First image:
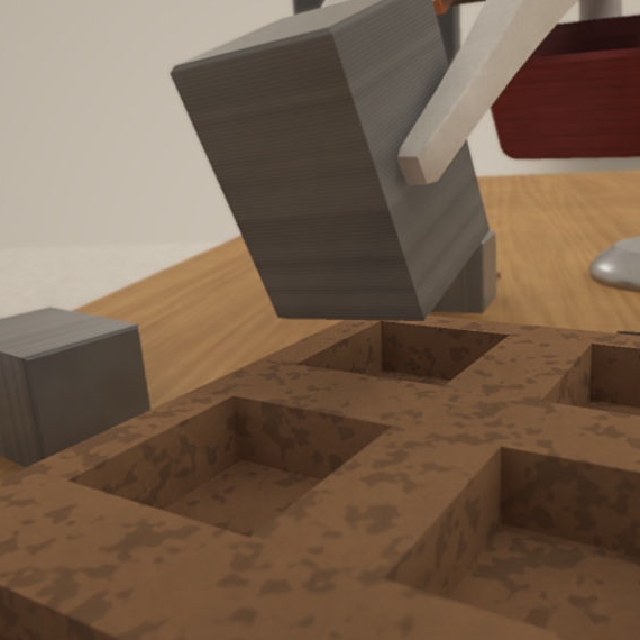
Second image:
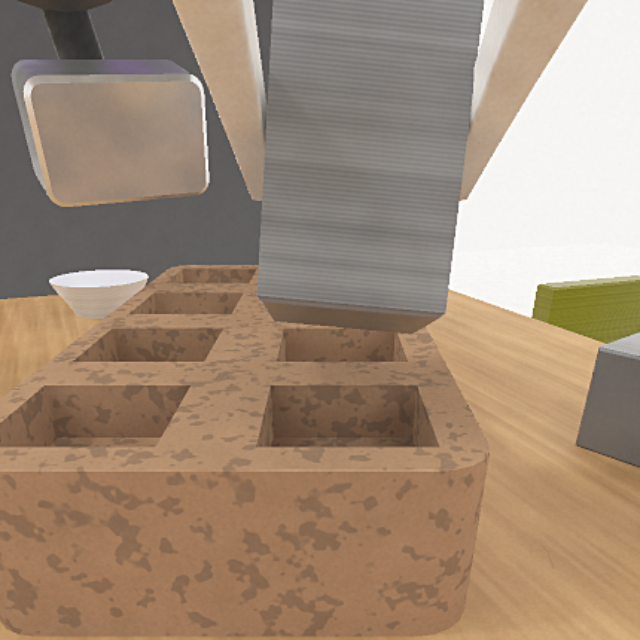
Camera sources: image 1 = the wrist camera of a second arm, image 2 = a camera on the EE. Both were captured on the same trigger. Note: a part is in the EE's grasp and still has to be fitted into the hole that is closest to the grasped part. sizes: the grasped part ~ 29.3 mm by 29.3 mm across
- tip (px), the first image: x=388, y=276
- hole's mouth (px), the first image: x=407, y=348
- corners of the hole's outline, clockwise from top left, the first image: x=295, y=364, x=380, y=321, x=509, y=334, x=443, y=386
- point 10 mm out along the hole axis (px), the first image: x=404, y=298
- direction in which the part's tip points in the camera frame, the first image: [0.27, 0.84, 0.47]
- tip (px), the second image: x=346, y=320
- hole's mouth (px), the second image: x=345, y=412
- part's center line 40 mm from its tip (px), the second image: x=369, y=61
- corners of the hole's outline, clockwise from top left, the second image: x=270, y=385, x=416, y=385, x=439, y=447, x=256, y=447
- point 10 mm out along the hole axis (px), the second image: x=346, y=358
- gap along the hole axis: 15 mm
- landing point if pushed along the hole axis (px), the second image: x=345, y=402
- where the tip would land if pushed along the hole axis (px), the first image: x=392, y=357

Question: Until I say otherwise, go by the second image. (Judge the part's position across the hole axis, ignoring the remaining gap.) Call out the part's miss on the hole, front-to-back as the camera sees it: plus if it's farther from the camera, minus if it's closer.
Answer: +5 mm

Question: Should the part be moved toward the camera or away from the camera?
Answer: toward the camera

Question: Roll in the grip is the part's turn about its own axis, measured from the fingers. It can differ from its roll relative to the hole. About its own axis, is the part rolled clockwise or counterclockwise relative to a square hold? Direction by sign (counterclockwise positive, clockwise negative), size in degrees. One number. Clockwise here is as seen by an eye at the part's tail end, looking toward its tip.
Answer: 1

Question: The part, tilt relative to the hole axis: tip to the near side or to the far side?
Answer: near side

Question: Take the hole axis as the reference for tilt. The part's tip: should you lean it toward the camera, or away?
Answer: away

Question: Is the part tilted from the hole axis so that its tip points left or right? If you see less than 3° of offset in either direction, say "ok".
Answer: left

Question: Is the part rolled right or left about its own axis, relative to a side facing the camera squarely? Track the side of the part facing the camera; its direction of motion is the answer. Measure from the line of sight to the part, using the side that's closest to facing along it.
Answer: right

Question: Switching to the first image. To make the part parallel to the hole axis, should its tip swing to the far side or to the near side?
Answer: near side
